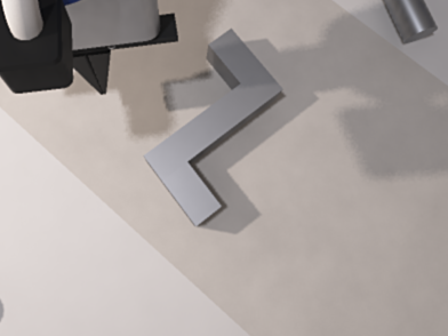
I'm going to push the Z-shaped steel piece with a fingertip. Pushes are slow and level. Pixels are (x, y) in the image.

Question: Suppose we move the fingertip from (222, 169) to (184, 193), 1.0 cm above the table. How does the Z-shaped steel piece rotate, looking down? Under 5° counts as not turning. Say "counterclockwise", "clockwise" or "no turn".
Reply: clockwise
